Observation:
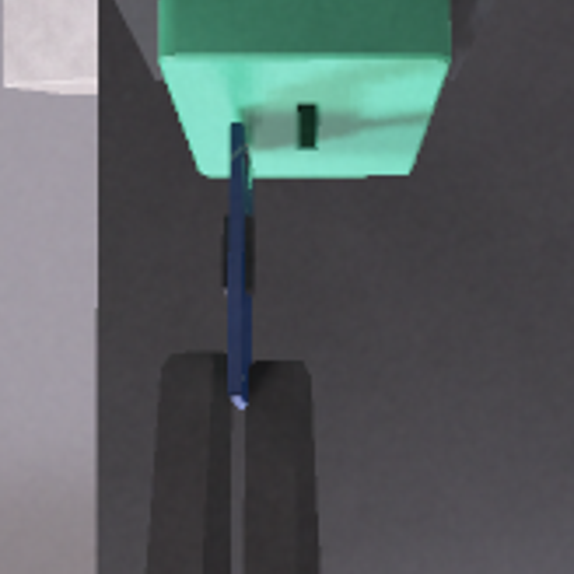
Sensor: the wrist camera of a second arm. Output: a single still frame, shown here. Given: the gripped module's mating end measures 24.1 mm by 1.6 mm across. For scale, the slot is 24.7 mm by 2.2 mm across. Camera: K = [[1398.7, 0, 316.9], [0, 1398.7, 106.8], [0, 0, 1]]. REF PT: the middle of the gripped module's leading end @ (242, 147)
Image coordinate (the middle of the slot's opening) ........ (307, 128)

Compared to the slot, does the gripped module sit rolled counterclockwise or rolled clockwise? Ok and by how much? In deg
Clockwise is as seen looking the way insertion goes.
counterclockwise, 1 degree
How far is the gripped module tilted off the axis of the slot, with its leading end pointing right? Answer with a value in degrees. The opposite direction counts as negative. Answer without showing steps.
0
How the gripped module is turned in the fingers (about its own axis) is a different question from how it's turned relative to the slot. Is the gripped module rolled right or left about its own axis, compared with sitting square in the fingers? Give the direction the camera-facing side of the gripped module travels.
right
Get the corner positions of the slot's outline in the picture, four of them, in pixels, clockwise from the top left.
(298, 104), (317, 104), (315, 149), (299, 149)
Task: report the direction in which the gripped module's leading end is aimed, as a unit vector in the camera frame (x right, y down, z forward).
[0.00, -0.96, 0.27]
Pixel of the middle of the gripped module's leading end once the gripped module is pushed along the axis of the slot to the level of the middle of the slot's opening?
(242, 132)
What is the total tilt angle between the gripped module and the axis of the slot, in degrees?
2 degrees
